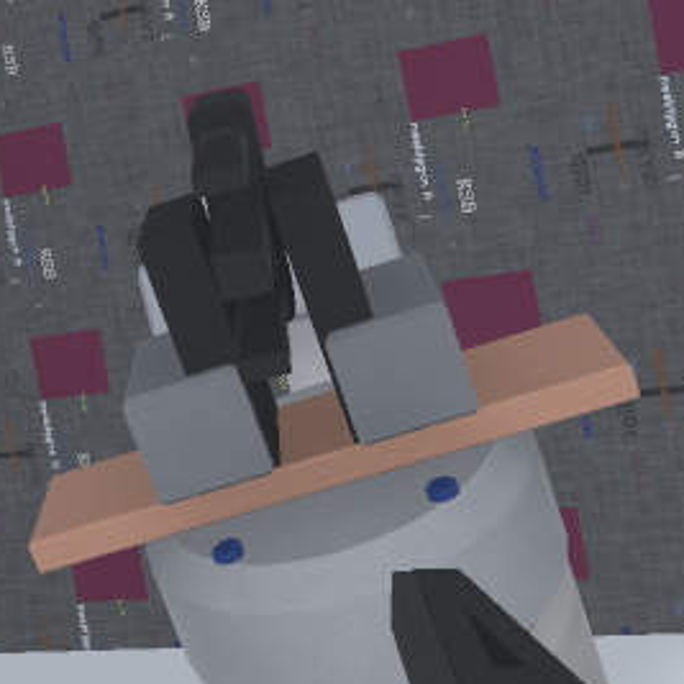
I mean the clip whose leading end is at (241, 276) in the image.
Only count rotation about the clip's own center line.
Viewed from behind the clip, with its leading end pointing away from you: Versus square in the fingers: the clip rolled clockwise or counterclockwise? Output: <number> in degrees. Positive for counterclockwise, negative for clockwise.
6
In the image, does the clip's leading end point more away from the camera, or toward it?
Toward
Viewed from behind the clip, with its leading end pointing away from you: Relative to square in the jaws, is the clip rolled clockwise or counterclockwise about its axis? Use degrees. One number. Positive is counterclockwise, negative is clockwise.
6
